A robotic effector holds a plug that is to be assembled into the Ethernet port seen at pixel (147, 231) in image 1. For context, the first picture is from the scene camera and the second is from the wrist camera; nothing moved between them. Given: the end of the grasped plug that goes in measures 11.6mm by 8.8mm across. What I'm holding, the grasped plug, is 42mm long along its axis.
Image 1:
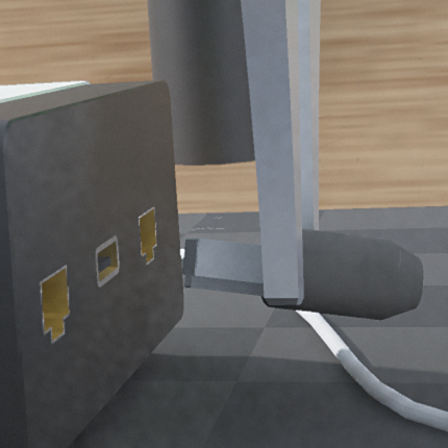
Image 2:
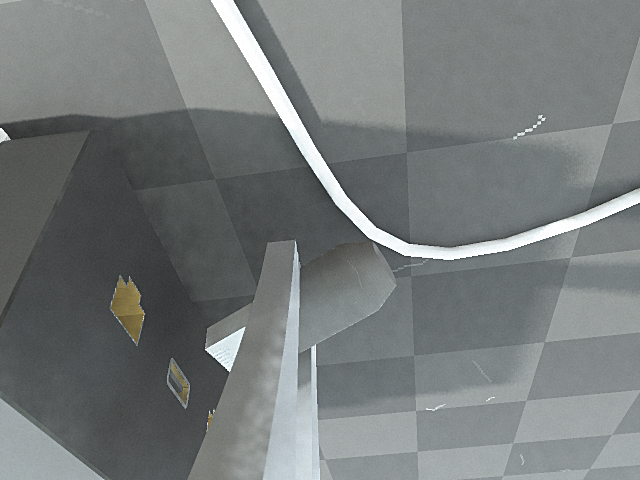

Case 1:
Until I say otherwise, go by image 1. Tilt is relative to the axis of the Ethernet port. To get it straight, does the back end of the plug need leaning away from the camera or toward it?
Toward the camera
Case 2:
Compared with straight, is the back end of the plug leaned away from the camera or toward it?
Away from the camera
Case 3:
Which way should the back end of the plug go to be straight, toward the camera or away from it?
Toward the camera, by 24°.
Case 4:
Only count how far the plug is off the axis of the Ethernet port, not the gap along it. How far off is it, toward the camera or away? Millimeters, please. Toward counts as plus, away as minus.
+20.1 mm
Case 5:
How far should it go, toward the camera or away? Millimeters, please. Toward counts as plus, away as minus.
-20.1 mm
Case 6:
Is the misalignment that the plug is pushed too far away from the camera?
No
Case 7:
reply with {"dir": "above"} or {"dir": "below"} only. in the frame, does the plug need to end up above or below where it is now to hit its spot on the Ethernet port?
{"dir": "above"}
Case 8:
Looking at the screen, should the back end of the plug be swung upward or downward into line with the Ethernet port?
upward
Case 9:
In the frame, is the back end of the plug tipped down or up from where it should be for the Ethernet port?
down
